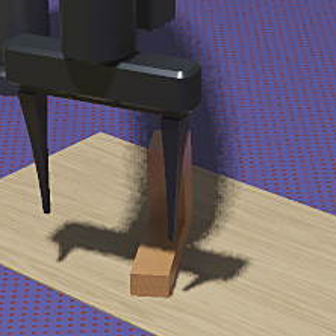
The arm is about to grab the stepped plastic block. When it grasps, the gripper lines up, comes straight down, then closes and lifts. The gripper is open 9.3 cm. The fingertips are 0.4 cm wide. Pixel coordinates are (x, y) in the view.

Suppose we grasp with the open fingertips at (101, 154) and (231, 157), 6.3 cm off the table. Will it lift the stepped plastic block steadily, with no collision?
Yes.
